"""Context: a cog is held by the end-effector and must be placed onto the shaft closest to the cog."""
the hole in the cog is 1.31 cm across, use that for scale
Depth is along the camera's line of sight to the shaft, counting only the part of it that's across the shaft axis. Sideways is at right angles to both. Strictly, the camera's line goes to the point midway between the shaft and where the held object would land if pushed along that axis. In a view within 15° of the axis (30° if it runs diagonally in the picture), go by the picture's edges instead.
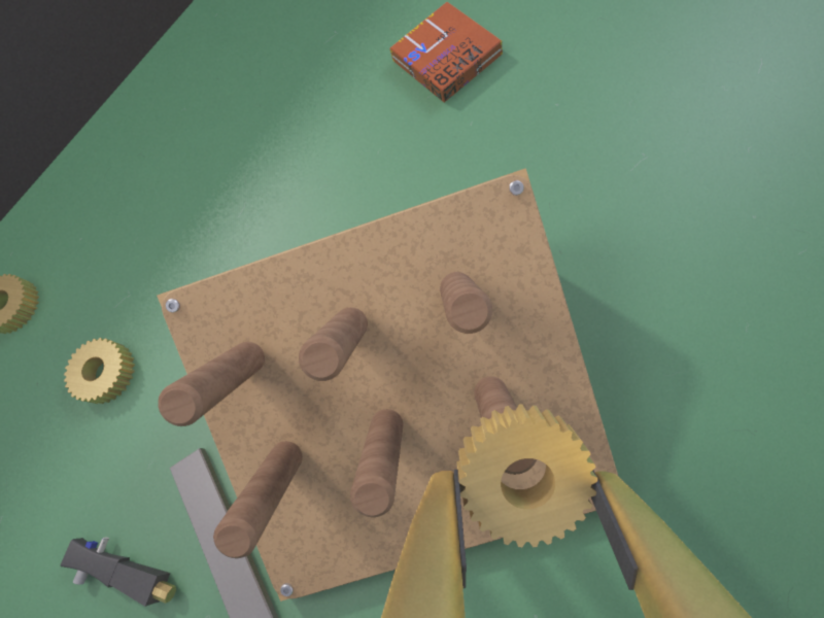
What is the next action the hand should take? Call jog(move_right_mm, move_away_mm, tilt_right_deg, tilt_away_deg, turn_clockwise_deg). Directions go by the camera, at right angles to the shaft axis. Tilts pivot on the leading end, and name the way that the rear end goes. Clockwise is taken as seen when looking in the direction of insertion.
jog(-0.1, 0.0, 0, 0, 0)
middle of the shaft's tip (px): (516, 455)
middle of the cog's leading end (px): (520, 465)
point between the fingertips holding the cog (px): (522, 478)
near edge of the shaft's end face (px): (509, 439)
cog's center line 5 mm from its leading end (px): (524, 474)
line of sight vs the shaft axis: 25 degrees
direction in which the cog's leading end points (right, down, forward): [0.03, -0.14, 0.99]
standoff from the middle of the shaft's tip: 0.64 cm
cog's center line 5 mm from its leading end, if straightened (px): (524, 474)
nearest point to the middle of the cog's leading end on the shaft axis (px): (520, 465)
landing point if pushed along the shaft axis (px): (516, 455)
